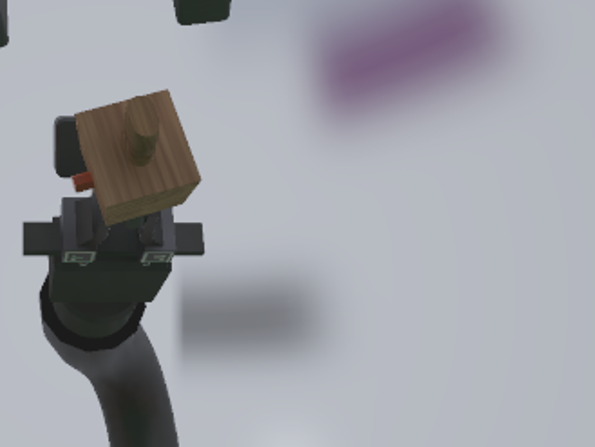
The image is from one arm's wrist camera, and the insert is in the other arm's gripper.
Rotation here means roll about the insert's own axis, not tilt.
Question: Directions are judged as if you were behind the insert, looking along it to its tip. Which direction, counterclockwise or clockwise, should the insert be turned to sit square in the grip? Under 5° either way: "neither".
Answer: Counterclockwise
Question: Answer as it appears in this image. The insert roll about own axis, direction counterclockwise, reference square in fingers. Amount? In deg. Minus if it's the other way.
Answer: +15
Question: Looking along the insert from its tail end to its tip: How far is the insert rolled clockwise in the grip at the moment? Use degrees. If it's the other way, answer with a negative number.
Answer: +15
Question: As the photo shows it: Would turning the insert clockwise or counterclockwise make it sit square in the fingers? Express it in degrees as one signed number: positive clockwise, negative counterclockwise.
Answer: +15
